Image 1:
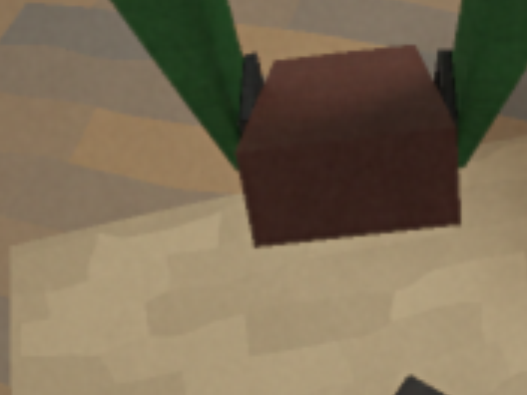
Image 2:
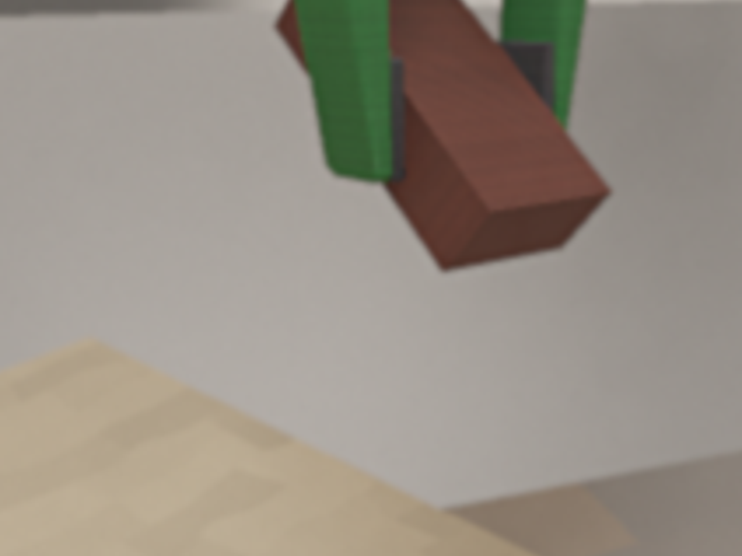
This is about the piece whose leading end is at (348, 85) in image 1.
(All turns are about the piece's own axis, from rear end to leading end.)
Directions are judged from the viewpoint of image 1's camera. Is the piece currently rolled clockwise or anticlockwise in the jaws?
anticlockwise
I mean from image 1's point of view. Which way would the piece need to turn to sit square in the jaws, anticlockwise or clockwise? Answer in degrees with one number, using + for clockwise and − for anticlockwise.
5.2
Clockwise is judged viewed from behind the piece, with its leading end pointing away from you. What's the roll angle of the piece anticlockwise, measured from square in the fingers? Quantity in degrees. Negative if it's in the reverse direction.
5.2
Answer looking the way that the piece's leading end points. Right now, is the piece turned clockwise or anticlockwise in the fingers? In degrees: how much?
5.2 degrees anticlockwise
